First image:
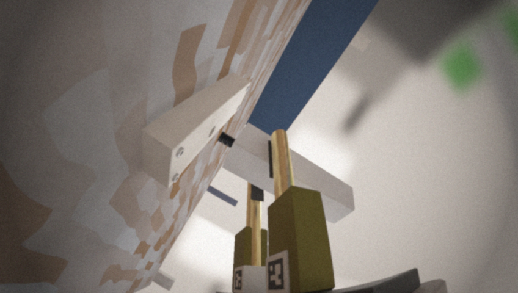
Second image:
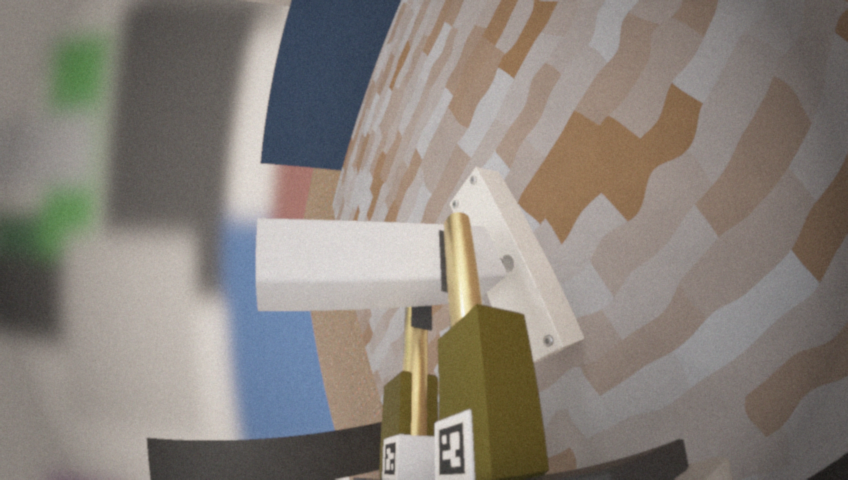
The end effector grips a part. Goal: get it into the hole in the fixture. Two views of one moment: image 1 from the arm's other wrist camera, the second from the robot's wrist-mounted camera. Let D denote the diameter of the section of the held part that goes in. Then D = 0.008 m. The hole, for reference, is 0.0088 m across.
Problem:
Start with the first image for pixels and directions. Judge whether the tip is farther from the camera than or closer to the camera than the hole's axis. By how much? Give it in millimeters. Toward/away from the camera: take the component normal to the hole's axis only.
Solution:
0.0 mm
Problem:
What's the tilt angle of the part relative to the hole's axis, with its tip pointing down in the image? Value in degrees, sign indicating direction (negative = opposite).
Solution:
0
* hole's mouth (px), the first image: (212, 131)
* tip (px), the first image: (220, 136)
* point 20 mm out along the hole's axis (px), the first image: (237, 146)
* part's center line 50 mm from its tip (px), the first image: (283, 172)
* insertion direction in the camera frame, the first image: [-0.87, -0.50, -0.05]
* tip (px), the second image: (497, 264)
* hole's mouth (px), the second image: (507, 264)
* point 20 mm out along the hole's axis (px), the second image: (476, 264)
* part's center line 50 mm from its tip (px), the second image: (403, 266)
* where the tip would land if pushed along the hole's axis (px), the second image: (507, 264)
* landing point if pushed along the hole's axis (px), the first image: (212, 131)
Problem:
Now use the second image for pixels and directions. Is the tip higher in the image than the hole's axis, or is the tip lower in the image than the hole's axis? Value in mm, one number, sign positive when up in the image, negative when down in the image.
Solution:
0.0
